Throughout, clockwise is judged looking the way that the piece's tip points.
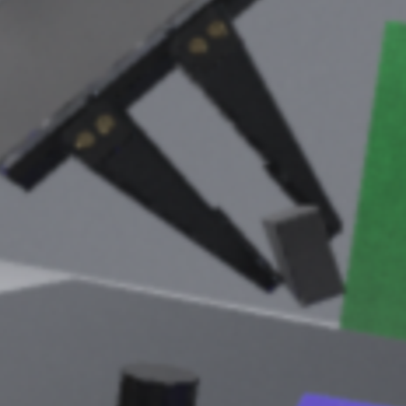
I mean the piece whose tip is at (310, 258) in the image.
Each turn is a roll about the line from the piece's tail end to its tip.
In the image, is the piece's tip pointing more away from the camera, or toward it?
toward

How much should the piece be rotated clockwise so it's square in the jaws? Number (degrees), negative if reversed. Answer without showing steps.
22.3

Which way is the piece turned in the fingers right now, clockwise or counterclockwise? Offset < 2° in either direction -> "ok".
counterclockwise
